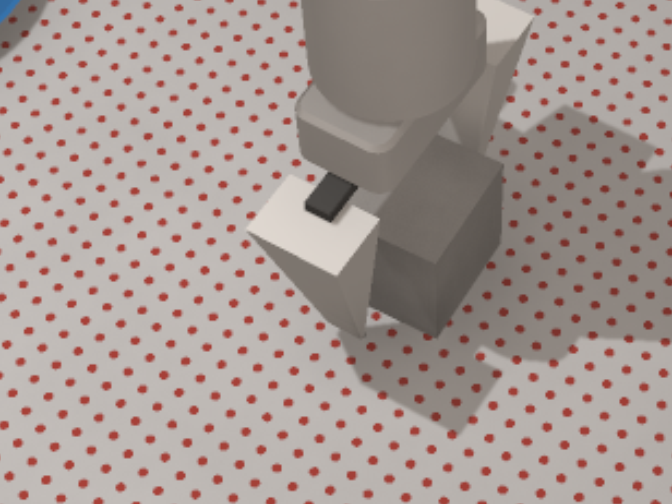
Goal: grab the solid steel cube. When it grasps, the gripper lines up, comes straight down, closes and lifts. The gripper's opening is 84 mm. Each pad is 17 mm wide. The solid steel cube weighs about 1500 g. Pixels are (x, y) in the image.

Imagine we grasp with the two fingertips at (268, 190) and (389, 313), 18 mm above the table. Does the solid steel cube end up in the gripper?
No.
